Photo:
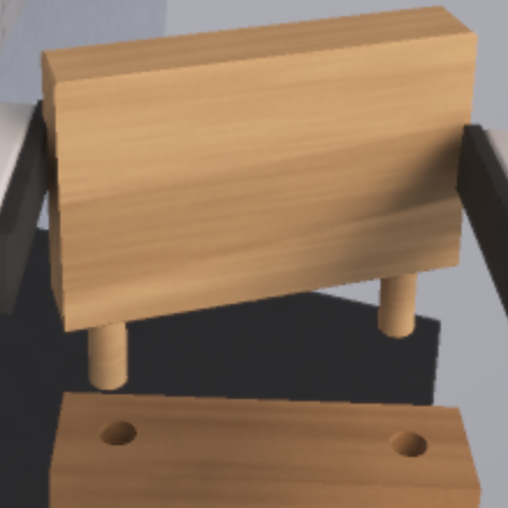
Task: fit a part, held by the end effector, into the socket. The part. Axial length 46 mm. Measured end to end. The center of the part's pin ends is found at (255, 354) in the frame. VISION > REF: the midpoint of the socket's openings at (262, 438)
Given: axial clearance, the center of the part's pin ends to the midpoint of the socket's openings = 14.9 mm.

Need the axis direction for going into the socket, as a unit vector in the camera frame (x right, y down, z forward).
[-0.02, 0.95, 0.31]
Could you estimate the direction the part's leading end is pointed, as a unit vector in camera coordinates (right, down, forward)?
[0.00, 0.94, 0.35]
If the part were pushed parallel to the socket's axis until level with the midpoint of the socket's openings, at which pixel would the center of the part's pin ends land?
(251, 446)
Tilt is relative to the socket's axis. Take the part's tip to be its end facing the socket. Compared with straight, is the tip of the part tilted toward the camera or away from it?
The tip is tilted 2° away from the camera.
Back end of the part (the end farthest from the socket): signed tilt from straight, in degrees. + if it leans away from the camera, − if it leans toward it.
-2°
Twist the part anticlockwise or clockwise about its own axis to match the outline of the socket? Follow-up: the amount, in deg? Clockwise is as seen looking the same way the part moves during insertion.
17° clockwise
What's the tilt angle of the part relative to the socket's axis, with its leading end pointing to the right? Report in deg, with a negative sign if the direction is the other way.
1
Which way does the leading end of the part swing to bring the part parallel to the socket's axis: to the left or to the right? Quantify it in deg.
1° left
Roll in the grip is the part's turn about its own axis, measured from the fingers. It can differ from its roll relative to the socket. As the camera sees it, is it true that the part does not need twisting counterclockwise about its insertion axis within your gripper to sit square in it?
Yes
